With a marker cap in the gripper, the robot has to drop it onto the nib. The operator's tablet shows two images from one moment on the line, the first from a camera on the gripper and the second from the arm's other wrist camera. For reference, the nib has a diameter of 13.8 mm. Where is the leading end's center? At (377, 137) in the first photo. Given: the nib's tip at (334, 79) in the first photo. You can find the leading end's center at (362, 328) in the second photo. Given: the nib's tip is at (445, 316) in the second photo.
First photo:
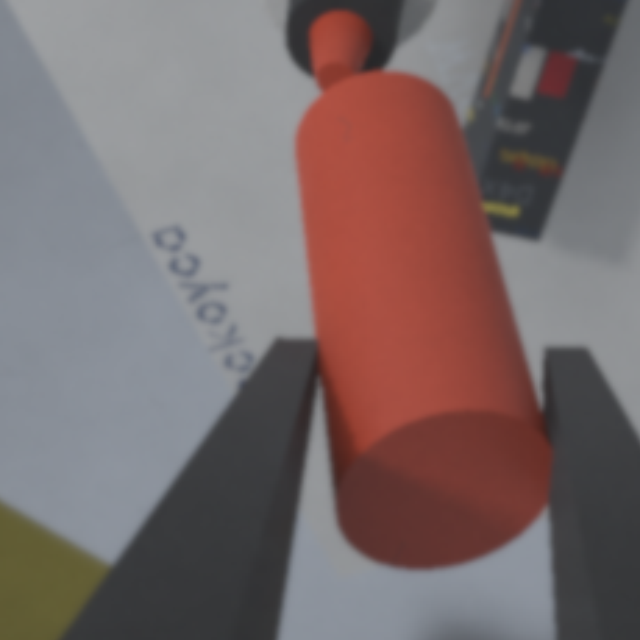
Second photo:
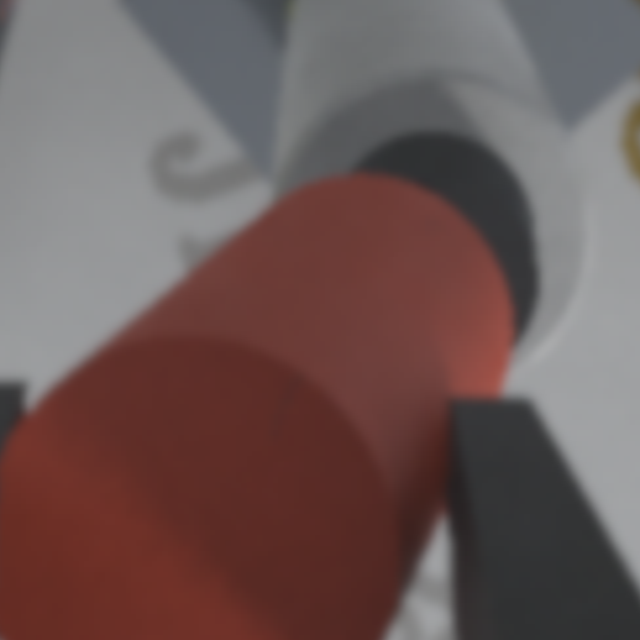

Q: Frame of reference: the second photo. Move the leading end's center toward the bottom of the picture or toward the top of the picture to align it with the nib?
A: down

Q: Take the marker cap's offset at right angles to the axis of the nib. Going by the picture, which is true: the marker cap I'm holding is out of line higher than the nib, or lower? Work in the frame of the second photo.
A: higher

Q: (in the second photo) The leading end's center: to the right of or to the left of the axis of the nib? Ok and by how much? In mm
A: 4.9 mm left

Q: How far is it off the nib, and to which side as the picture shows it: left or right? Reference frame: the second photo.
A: 4.9 mm to the left

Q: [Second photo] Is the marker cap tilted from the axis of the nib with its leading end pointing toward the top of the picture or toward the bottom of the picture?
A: down

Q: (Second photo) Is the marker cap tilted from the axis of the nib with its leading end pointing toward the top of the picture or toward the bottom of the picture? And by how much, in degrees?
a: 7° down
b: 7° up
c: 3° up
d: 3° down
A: d

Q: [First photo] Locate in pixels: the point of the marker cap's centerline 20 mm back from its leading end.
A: (405, 276)

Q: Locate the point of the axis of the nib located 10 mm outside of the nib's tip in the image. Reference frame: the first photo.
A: (326, 133)

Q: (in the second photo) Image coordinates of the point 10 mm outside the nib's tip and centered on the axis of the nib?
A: (453, 363)

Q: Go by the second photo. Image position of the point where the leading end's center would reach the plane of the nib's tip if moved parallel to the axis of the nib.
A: (360, 290)

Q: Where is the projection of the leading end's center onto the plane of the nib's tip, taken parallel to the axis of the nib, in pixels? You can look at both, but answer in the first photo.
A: (381, 91)
